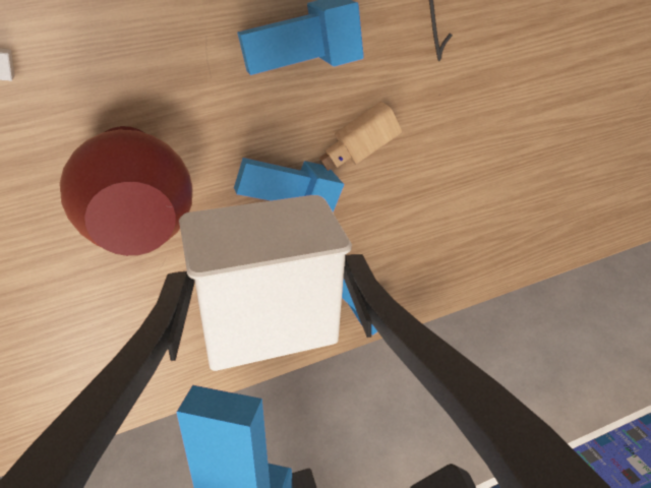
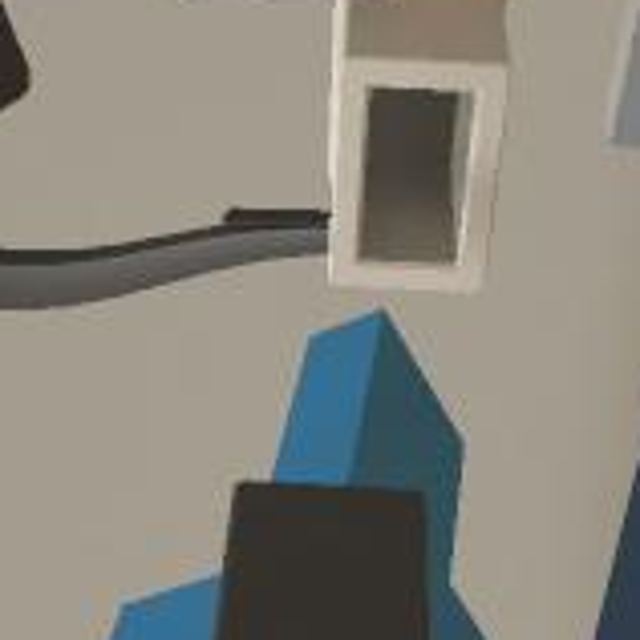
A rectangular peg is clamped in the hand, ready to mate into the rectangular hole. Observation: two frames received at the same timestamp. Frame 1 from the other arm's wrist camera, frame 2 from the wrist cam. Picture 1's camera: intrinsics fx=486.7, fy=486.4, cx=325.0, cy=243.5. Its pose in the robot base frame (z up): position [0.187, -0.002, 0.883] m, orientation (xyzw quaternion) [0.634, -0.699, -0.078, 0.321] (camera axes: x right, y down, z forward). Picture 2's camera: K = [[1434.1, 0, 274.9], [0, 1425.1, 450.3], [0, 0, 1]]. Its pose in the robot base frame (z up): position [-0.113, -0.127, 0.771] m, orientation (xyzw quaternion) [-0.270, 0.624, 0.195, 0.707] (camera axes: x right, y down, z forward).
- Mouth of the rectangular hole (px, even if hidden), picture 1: (268, 327)
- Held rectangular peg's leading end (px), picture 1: (219, 404)
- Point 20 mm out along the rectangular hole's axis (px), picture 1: (270, 368)
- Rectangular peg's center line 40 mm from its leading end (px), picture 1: (231, 476)
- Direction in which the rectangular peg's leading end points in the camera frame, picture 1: [0.01, -0.85, -0.53]
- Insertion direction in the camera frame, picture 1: [0.04, -0.79, -0.61]
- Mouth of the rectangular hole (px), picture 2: (415, 181)
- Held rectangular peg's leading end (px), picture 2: (388, 391)
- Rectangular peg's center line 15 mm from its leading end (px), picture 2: (376, 455)
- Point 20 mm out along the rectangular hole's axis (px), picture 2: (416, 249)
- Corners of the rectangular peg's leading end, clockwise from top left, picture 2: (309, 336), (383, 307), (464, 443), (393, 467)
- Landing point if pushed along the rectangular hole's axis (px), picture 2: (389, 282)
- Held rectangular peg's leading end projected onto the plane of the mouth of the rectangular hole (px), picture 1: (210, 345)

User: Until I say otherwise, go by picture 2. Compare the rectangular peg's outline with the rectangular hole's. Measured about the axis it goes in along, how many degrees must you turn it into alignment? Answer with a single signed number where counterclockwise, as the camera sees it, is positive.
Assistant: -31 degrees

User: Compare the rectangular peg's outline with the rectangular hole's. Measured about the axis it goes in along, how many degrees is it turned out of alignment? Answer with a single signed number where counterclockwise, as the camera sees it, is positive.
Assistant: +31 degrees

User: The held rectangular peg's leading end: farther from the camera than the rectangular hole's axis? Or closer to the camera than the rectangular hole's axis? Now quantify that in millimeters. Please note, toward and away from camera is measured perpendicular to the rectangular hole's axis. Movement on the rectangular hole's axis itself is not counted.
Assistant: Farther, 17.7 mm

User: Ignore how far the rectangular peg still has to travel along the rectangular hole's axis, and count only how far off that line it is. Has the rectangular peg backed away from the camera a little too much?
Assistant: Yes

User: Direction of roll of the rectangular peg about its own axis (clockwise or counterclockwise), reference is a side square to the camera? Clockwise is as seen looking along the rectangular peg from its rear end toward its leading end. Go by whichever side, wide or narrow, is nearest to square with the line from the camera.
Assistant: Counterclockwise

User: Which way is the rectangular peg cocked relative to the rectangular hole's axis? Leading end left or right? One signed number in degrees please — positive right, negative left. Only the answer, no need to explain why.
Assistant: 6

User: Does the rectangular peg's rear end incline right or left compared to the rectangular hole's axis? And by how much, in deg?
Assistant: Left, 6°
